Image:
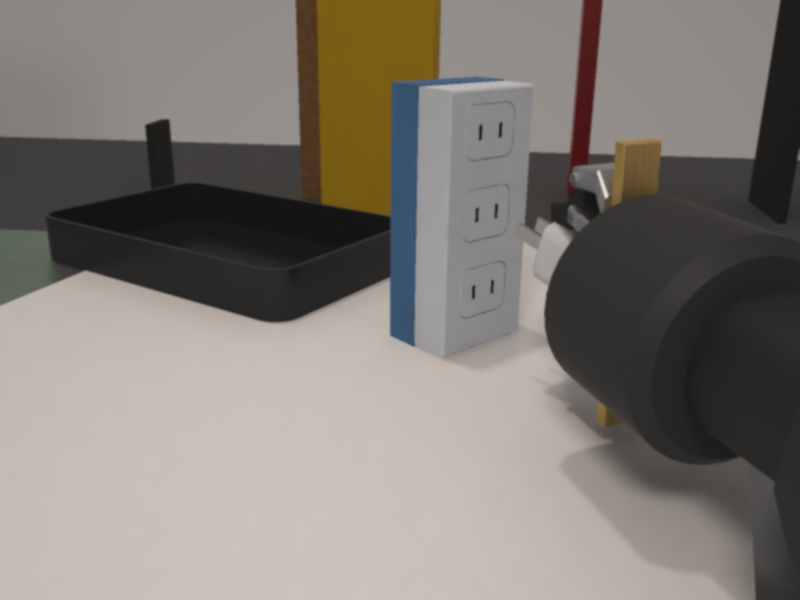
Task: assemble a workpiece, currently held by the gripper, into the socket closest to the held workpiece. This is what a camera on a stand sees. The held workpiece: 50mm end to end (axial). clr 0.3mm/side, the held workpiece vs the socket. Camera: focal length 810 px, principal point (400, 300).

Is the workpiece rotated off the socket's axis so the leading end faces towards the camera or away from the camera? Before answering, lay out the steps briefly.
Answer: Leading end at (527, 226)
20 mm back along its center line: (561, 247)
If it were straight, that would be at (563, 235)
The difference has a component of 2.7 px away from the camera
At about 1.44 px/mm, that's 2.7 / 1.44 = 1.9 mm
Its rear end leans asin(1.9 / 20) = 5° that way, so its leading end points towards the camera
Final answer: towards
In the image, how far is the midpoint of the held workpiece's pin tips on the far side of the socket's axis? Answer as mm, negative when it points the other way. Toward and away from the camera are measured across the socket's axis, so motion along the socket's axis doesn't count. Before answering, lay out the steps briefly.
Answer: Leading end at (527, 226), socket at (486, 213)
Gap along the axis ≈ 27.7 mm
Pushed straight in, it lands at (481, 213)
Its miss has a component of 4.8 px towards the camera
Scale that way ≈ 1.46 px/mm
Offset = 4.8 / 1.46 = 3.3 mm
Final answer: -3.3
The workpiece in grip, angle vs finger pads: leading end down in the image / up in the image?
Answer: up
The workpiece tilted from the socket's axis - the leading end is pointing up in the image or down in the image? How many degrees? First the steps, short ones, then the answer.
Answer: Leading end at (527, 226)
20 mm back along its center line: (561, 247)
If it were straight, that would be at (563, 235)
The difference has a component of 11.9 px down in the image
At about 2.4 px/mm, that's 11.9 / 2.4 = 5.0 mm
Its rear end leans asin(5.0 / 20) = 14° that way, so its leading end points up in the image
Final answer: up, 14 degrees
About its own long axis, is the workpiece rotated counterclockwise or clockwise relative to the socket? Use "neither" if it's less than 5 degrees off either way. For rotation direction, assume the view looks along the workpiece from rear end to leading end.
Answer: neither
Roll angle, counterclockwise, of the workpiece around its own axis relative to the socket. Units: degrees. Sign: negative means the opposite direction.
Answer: 2
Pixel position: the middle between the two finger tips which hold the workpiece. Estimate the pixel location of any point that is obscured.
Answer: (566, 254)
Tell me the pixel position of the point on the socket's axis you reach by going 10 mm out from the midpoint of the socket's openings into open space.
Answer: (502, 217)
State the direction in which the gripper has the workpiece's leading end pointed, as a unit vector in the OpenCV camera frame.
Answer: [-0.62, -0.51, 0.60]
